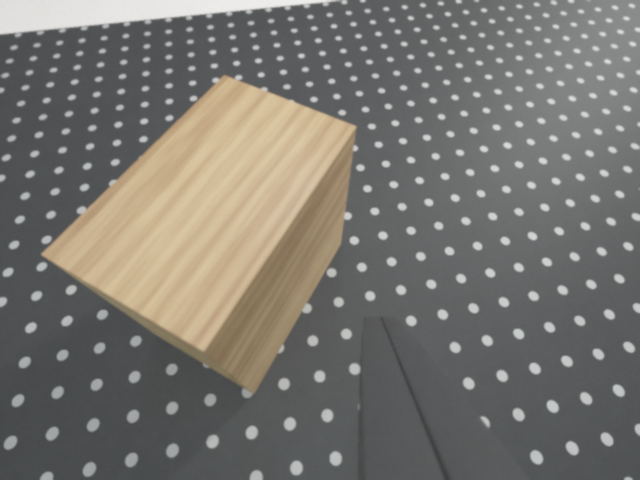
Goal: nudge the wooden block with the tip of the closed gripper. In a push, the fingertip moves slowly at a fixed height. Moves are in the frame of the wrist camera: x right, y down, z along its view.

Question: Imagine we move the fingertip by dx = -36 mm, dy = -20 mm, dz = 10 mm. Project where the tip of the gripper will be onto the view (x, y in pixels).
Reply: (265, 255)

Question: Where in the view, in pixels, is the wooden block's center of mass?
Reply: (240, 247)

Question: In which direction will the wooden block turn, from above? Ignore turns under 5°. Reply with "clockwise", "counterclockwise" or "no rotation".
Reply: no rotation
